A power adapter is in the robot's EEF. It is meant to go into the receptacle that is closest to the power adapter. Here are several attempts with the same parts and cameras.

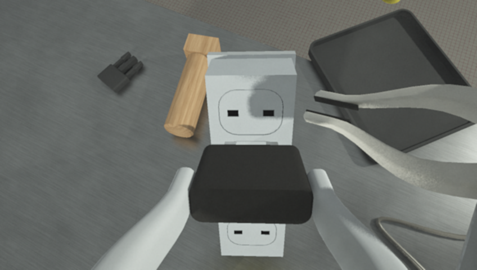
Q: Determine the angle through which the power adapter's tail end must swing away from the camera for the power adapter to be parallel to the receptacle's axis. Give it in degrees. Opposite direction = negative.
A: 9
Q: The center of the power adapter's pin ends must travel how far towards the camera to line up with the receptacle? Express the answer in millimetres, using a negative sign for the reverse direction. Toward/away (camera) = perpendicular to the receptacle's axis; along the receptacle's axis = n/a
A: 3.1
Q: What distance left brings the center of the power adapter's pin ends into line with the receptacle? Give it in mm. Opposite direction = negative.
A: 0.8
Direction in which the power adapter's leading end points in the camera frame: [0.05, -0.39, 0.92]

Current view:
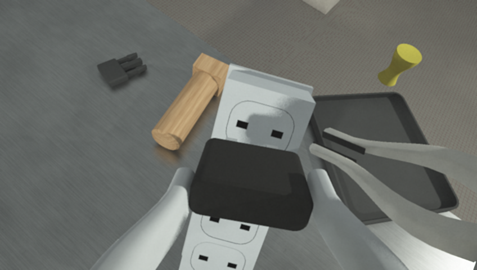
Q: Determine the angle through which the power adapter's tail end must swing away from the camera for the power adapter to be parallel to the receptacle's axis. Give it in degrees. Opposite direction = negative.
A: -1
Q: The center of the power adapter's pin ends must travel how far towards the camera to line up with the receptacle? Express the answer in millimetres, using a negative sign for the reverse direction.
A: 0.7
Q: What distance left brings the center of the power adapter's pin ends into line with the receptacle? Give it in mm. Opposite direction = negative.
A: -4.3
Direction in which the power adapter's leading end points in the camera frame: [0.05, -0.39, 0.92]
